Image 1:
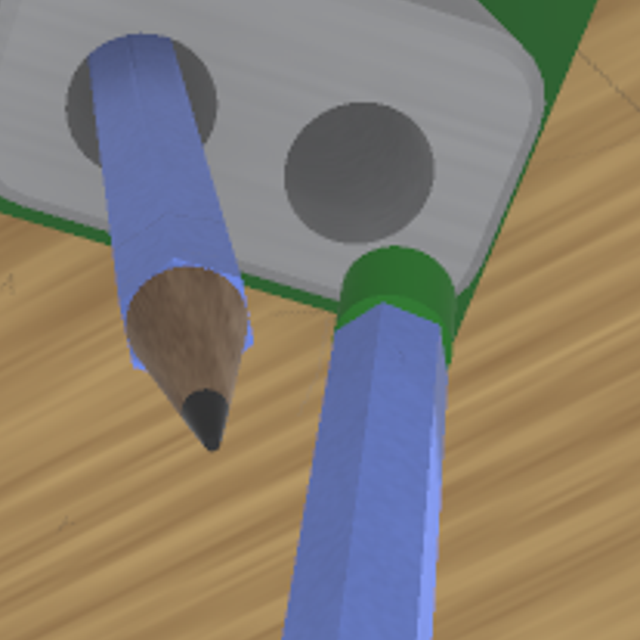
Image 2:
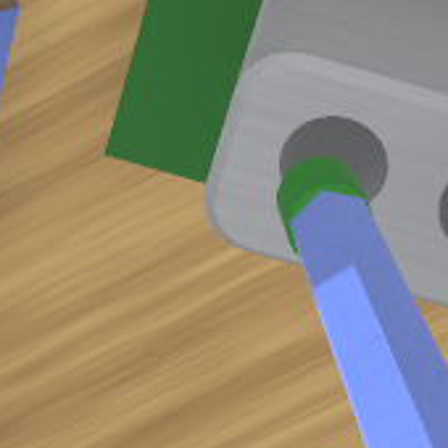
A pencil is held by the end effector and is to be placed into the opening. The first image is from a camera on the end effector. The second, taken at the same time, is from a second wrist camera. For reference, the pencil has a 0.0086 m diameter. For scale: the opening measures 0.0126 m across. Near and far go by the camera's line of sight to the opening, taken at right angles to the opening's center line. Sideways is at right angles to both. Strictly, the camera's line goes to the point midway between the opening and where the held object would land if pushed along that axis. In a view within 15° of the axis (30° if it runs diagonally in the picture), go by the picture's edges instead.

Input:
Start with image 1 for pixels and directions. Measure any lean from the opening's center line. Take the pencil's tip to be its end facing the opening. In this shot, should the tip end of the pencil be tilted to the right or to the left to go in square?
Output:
It should be tilted to the left.

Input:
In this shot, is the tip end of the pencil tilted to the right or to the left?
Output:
It's tilted to the right.

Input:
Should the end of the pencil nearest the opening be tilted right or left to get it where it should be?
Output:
left

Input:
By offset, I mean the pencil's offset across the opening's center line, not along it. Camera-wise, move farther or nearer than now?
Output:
Nearer
